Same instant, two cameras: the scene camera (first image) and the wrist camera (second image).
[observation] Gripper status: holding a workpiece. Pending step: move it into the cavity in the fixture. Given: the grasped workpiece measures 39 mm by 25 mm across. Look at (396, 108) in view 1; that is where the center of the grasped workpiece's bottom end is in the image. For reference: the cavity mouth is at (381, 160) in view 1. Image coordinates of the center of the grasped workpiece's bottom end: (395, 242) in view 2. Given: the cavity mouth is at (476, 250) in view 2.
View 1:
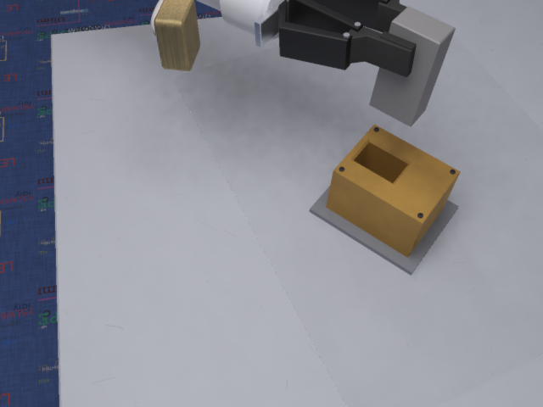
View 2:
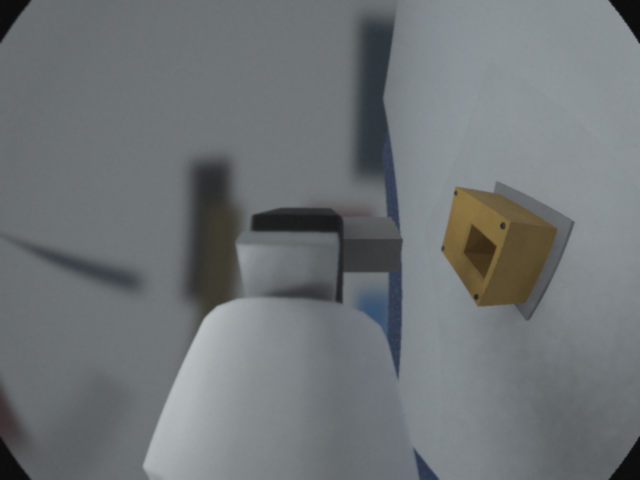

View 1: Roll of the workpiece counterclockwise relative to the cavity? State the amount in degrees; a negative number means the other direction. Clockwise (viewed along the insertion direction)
0.0

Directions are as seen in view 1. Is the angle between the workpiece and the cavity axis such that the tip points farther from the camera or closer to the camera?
Closer

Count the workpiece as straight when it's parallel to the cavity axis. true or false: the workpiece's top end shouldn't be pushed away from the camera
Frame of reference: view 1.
true

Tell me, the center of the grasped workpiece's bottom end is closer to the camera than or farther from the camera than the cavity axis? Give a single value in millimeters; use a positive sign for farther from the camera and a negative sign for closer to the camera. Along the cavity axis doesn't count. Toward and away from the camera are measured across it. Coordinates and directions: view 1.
-2.1

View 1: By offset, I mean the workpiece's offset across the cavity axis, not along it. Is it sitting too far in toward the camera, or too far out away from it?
Too far in toward the camera

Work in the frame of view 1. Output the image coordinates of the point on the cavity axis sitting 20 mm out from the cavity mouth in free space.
(385, 146)

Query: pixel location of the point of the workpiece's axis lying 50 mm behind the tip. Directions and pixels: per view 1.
(412, 60)

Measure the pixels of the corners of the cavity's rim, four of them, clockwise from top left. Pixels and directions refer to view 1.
(369, 140), (409, 162), (393, 182), (353, 159)

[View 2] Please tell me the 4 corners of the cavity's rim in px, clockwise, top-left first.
(469, 223), (495, 246), (482, 279), (461, 252)

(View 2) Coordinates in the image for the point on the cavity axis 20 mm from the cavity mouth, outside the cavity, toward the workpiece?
(456, 248)

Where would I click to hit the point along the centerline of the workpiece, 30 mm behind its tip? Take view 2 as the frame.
(354, 242)

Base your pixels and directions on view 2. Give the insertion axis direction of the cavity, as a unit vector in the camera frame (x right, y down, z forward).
[1.00, 0.06, -0.07]

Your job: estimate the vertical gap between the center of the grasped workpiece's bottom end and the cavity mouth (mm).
71.2 mm

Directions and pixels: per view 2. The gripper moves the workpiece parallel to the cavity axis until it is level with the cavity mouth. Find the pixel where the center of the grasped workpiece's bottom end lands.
(476, 247)

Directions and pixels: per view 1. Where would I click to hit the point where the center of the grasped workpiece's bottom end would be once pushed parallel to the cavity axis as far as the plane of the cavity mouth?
(380, 162)

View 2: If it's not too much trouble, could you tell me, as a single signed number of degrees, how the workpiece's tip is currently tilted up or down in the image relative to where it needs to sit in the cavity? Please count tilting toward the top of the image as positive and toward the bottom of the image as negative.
+3.5°

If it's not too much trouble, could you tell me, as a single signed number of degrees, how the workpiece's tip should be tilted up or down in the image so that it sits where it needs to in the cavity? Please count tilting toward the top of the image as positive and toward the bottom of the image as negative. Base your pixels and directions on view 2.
-3.5°
